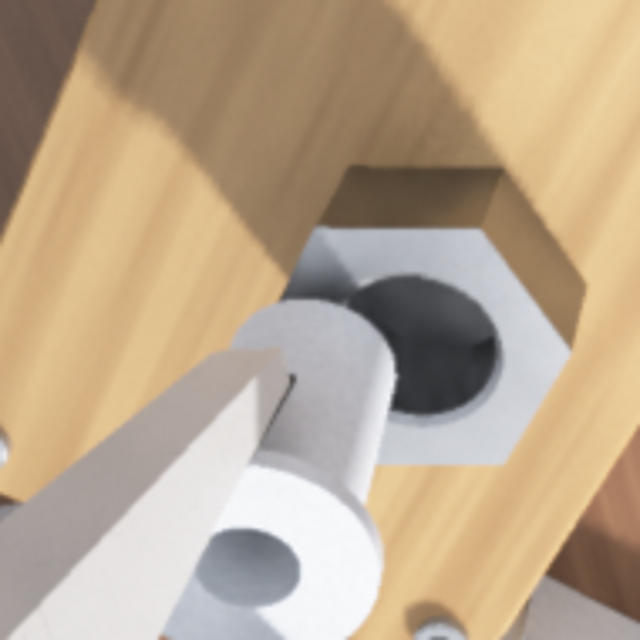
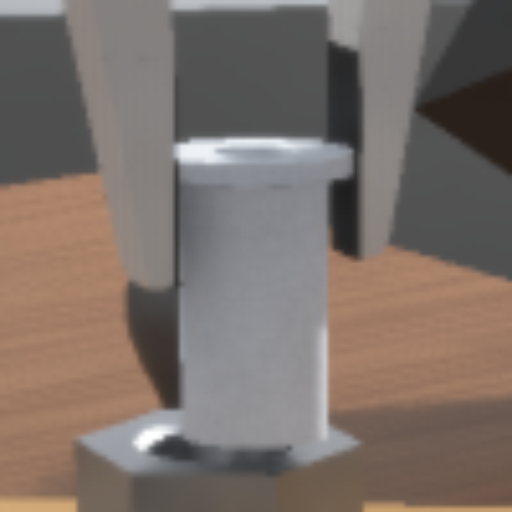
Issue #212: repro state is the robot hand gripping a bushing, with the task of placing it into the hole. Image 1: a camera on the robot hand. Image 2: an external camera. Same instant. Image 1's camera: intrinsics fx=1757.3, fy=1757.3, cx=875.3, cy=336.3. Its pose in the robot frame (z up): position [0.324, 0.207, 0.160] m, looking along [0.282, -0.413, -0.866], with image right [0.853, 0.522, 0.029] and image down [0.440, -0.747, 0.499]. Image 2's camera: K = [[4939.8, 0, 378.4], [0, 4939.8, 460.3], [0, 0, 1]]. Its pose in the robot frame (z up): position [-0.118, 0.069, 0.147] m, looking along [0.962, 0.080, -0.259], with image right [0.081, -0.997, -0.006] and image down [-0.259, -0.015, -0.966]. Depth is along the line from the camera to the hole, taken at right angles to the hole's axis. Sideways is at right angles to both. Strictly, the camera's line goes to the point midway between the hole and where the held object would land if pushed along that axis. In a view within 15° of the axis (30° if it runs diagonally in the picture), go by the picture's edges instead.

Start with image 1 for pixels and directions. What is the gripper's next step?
Swing the bushing's back end 4 deg left, pivoting on its tip. Shift the bushing 7.1 mm right and 3.8 mm to the near side. Then guide it straight in.
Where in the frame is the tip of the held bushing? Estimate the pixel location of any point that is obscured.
[312, 368]
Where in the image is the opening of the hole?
[412, 351]
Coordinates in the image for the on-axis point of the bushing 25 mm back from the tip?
[252, 553]
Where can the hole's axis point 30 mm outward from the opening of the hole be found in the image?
[330, 561]
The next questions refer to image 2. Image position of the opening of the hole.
[218, 441]
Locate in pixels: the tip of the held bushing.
[254, 434]
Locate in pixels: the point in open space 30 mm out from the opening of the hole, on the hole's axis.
[213, 131]
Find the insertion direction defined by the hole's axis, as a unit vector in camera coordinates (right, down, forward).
[0.01, 0.97, 0.26]
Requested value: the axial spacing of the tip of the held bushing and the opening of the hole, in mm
2.5 mm
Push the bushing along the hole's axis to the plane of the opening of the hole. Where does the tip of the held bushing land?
[255, 460]
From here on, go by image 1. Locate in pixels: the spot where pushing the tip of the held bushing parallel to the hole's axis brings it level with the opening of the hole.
[319, 353]
